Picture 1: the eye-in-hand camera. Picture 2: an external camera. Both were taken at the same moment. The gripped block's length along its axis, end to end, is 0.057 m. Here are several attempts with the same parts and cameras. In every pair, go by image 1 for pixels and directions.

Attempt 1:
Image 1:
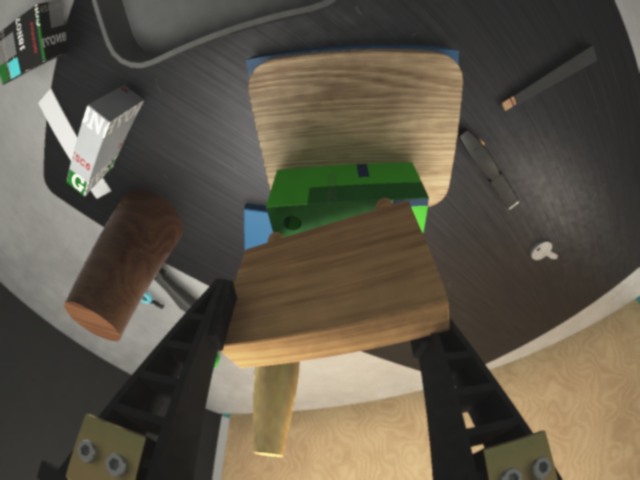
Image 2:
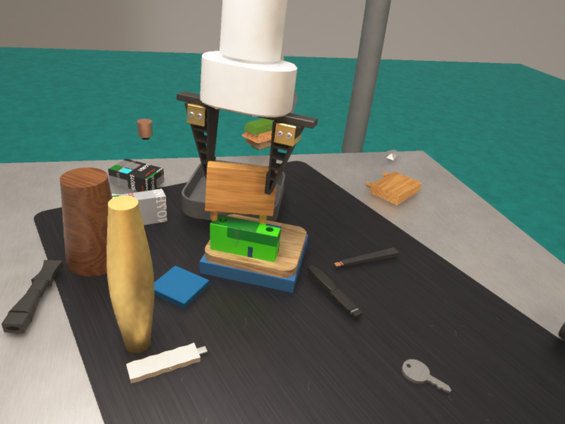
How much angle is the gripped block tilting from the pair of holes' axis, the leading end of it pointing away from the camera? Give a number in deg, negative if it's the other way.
+5.3
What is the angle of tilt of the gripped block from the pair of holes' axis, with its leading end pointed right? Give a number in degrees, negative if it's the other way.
-0.5
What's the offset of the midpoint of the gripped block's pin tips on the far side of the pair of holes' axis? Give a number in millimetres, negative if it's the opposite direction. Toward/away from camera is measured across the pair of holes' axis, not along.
-0.8
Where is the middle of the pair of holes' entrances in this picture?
(348, 220)

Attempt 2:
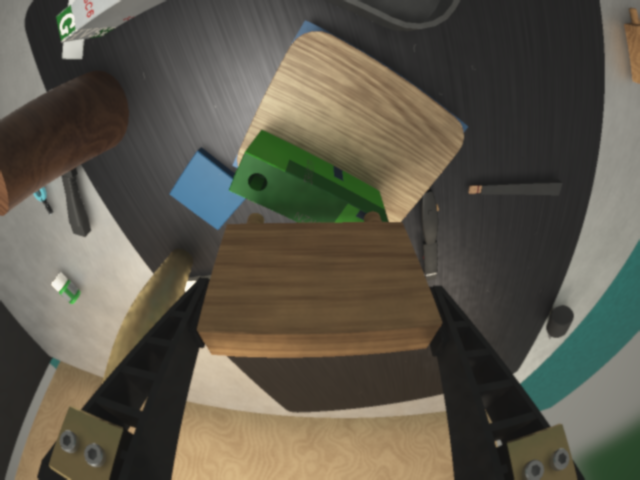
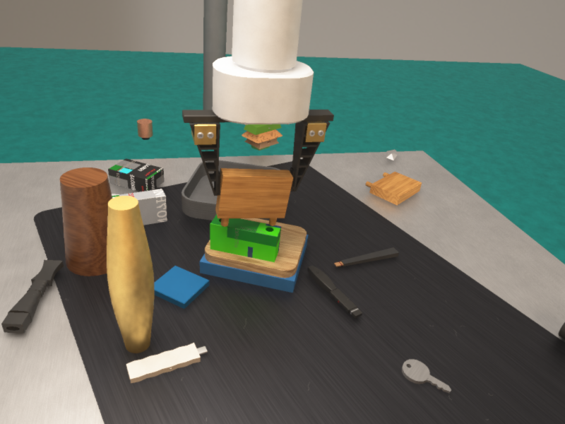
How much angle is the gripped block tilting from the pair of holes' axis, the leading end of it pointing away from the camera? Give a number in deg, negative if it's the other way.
-2.3
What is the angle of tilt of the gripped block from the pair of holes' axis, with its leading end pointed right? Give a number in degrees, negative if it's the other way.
-4.5
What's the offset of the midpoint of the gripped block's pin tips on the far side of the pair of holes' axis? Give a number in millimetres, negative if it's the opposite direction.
+3.3
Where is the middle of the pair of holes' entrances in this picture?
(310, 207)

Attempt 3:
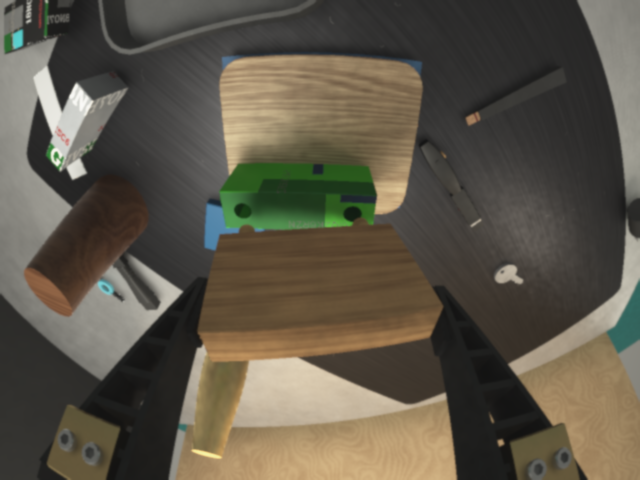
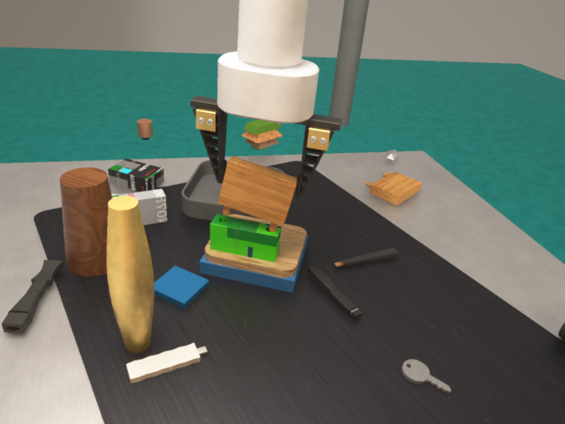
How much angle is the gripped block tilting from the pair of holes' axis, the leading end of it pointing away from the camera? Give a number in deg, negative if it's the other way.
+5.6
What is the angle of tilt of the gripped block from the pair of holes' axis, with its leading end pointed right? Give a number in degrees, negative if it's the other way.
-9.1
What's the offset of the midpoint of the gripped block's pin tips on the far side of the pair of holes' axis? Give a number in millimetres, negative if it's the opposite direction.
+3.0
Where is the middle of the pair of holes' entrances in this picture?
(296, 212)

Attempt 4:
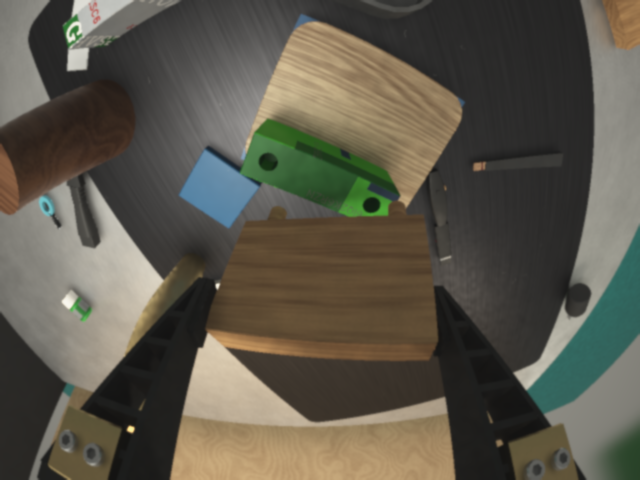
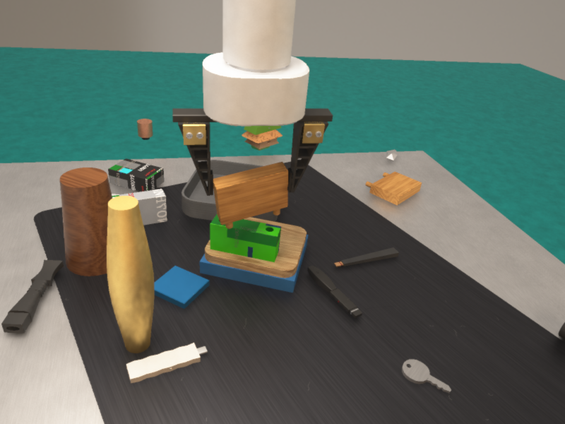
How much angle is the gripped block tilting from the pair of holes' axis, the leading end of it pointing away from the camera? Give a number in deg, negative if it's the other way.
-13.3
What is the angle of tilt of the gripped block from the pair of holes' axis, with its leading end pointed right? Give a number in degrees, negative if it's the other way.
+8.7
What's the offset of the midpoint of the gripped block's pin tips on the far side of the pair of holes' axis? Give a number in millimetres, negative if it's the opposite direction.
+6.6
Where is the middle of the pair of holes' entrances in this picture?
(321, 183)

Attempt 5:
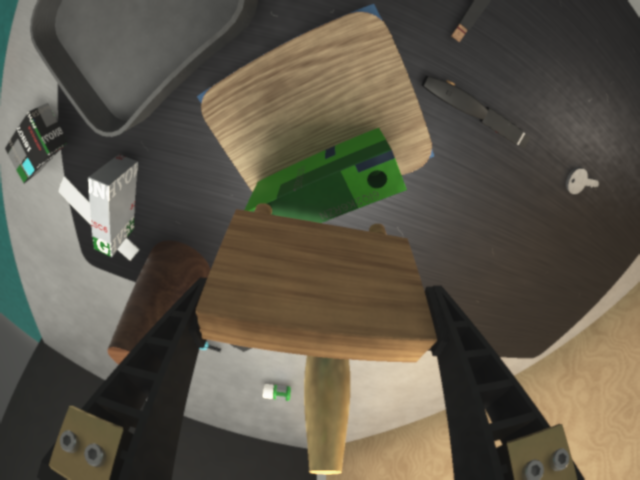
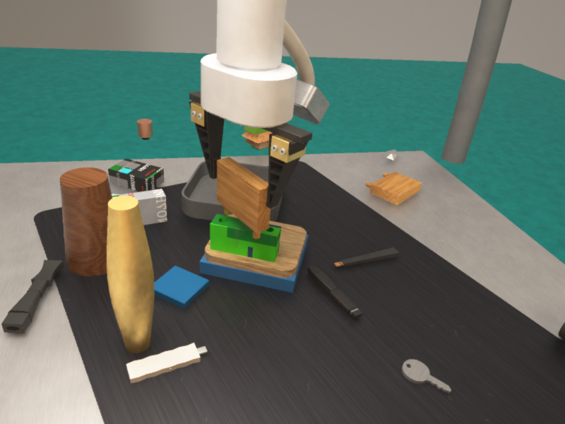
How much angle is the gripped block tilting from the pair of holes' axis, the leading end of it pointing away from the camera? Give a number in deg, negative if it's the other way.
-1.7
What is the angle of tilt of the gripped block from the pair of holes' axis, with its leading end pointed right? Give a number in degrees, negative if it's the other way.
-0.7
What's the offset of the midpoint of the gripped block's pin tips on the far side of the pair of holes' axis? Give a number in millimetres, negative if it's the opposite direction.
+6.6
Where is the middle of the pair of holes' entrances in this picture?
(322, 201)
